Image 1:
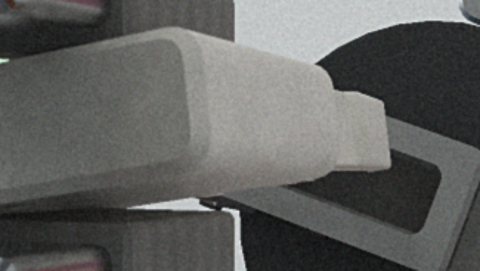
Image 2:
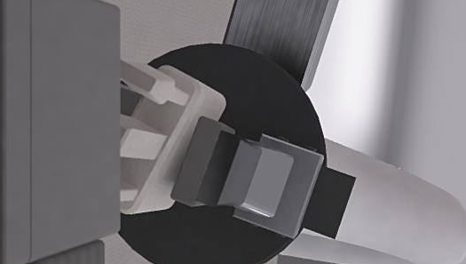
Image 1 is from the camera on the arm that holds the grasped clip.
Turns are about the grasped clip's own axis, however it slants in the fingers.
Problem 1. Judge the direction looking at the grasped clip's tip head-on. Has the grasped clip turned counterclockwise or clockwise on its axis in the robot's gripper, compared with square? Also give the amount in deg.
Clockwise, 9°
